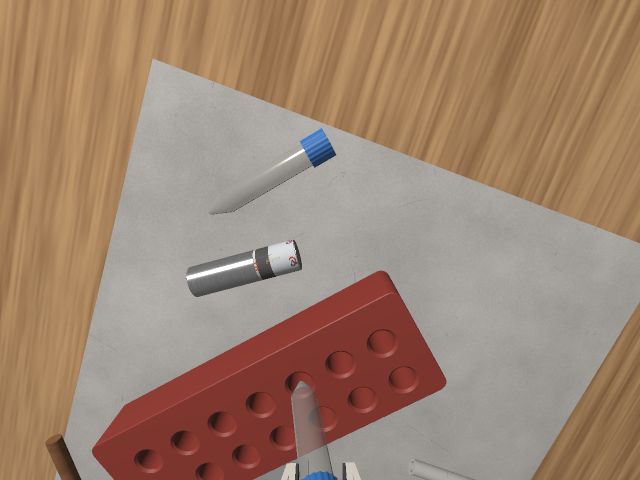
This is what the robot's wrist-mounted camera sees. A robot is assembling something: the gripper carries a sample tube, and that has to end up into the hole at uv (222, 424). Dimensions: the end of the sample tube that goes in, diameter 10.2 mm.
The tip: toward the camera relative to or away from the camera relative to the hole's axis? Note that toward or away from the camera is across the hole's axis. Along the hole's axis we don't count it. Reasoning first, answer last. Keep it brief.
Tip at [301, 383], hole at [222, 424]
Gap along the axis ≈ 4.4 mm
Pushed straight in, it lands at [302, 377]
Its miss has a component of 61.3 px toward the camera
Scale that way ≈ 1.98 px/mm
Offset = 61.3 / 1.98 = 31.0 mm
So: Toward
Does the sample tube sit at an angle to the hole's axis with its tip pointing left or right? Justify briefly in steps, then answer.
Tip at [301, 383]
30 mm back along its center line: [310, 437]
If it were straight, that would be at [298, 438]
The difference has a component of 11.8 px right
At about 2.92 px/mm, that's 11.8 / 2.92 = 4.0 mm
Its rear end leans asin(4.0 / 30) = 8° that way, so its tip points left
So: Left
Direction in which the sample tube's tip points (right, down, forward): [-0.14, -0.25, 0.96]
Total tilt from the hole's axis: 8°
